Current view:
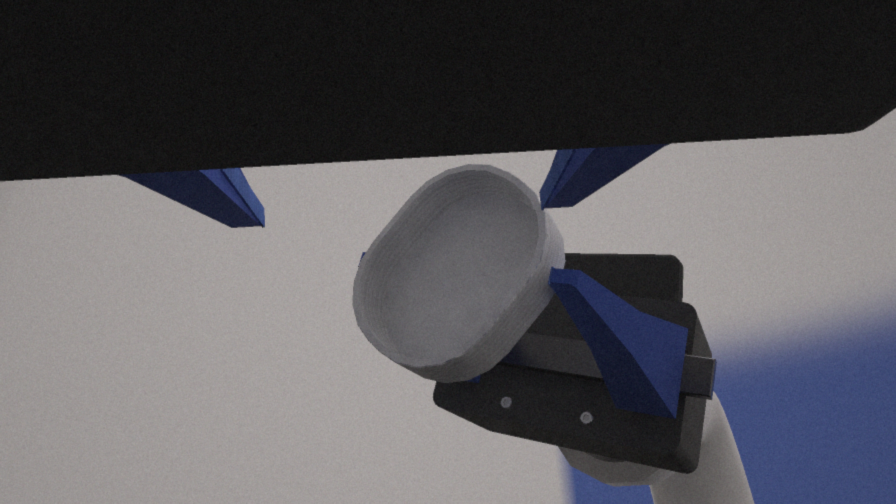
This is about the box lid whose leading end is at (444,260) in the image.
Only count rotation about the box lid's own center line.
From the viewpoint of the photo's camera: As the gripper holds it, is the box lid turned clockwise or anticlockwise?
Clockwise
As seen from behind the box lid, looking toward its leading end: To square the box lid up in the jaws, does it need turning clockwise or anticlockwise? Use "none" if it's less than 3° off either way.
Clockwise
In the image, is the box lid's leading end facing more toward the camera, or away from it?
Toward
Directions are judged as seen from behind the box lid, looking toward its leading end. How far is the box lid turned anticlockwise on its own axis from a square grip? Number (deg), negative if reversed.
29
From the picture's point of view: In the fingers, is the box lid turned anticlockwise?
No
